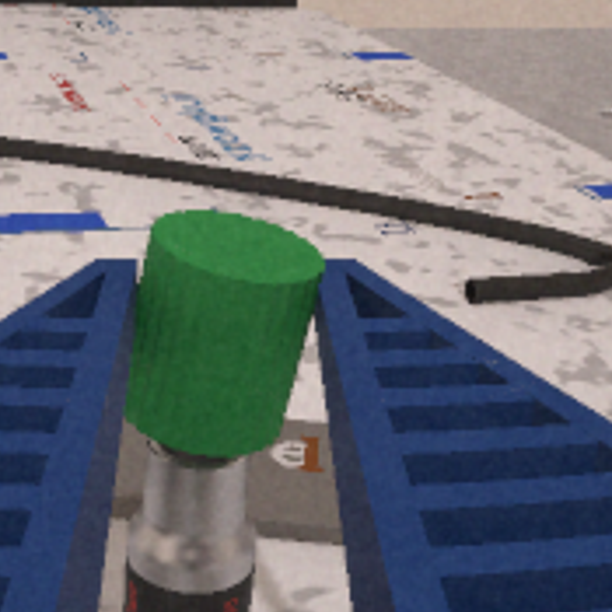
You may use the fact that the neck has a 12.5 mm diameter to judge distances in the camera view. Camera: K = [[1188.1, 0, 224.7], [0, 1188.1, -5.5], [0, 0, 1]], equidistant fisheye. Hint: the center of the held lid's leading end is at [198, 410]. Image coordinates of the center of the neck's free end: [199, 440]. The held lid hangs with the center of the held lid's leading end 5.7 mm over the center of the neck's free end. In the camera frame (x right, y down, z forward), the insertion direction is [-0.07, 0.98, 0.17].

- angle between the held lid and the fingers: 90°
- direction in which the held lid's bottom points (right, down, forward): [-0.21, 0.96, 0.17]
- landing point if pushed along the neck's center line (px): [195, 452]
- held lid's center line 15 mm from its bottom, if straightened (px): [208, 293]
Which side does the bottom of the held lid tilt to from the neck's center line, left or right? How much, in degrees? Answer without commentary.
left, 8°
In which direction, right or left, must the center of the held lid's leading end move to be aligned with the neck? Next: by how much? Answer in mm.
right, 0.4 mm
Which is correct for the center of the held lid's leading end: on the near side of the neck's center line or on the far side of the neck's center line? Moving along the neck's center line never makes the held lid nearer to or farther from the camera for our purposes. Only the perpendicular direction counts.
near side
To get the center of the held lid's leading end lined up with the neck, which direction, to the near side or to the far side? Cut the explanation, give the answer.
far side
